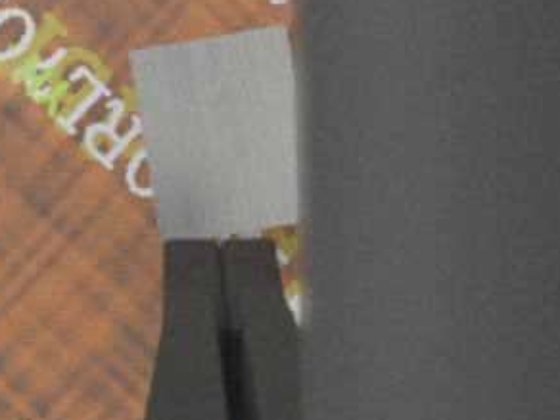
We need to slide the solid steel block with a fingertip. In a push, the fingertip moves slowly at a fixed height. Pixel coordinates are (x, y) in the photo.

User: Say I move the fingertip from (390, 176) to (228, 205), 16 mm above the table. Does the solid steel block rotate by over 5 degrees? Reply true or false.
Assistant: true
